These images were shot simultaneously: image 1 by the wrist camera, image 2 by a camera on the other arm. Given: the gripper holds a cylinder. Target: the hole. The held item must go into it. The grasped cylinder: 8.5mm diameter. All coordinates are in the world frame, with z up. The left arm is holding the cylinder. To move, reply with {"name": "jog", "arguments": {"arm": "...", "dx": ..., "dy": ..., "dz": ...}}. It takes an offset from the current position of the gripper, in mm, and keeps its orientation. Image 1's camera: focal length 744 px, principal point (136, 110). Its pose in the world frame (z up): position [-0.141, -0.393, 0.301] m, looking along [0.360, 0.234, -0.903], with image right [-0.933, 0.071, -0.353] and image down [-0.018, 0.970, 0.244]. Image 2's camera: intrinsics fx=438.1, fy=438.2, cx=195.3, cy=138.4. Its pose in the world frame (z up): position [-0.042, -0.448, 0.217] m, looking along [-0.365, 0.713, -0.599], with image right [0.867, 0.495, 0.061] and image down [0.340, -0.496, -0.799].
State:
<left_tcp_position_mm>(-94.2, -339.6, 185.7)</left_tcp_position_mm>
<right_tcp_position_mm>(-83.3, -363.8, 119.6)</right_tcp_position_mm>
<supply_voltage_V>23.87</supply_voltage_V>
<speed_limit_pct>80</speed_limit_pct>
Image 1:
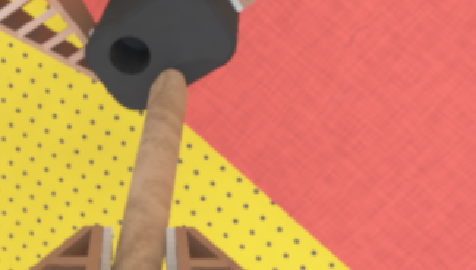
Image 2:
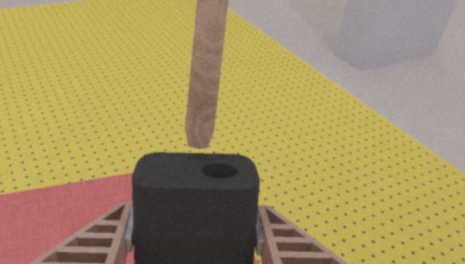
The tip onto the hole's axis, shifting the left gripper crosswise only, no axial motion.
{"name": "jog", "arguments": {"arm": "left", "dx": 9.4, "dy": -4.9, "dz": 3.1}}

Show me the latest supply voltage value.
23.87 V

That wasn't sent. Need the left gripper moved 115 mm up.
{"name": "jog", "arguments": {"arm": "left", "dx": 0.0, "dy": 0.0, "dz": 115.0}}
